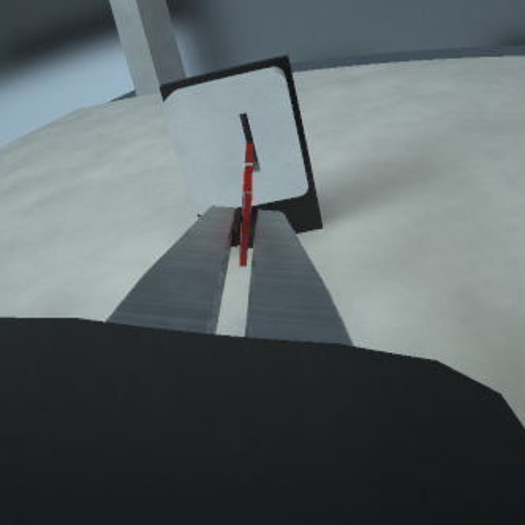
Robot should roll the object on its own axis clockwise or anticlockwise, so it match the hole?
anticlockwise
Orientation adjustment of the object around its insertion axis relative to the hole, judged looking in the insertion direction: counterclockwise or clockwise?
counterclockwise
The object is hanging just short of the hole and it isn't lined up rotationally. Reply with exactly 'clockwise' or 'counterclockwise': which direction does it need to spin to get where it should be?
counterclockwise
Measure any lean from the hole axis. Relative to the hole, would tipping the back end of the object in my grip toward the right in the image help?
No
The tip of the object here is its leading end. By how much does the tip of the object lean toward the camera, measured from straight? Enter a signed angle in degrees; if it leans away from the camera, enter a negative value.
6°
